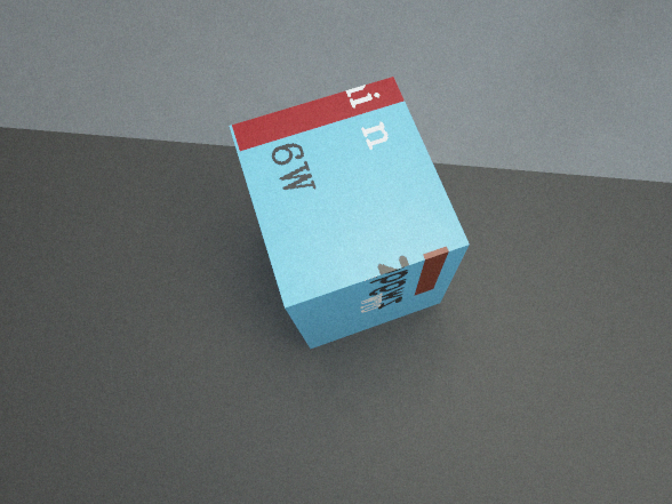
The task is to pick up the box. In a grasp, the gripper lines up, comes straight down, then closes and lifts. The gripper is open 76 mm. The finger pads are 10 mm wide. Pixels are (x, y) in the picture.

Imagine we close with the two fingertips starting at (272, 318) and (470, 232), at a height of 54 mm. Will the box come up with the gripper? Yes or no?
Yes
